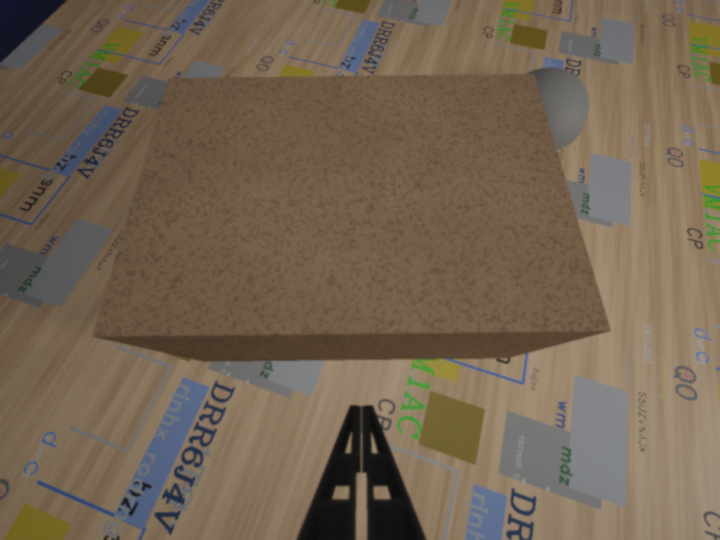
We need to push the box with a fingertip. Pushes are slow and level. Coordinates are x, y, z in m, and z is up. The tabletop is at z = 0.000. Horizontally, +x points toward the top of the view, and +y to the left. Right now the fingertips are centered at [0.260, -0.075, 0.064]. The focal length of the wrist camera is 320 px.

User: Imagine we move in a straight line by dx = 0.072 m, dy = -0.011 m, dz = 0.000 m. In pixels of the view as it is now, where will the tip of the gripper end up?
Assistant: [385, 235]

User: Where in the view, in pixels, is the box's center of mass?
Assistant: [353, 231]

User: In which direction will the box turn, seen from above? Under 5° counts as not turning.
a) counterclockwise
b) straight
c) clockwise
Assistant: a

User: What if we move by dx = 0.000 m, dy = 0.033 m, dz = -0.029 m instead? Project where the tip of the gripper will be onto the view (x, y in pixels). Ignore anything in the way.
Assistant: [288, 409]

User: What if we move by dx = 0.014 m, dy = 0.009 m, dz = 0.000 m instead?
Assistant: [336, 372]

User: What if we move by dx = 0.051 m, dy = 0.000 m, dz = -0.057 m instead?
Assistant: [361, 312]

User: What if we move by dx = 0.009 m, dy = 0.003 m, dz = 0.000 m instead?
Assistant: [352, 387]

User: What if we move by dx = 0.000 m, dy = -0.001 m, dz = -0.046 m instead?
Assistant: [362, 408]

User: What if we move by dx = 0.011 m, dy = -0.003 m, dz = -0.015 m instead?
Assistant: [368, 382]
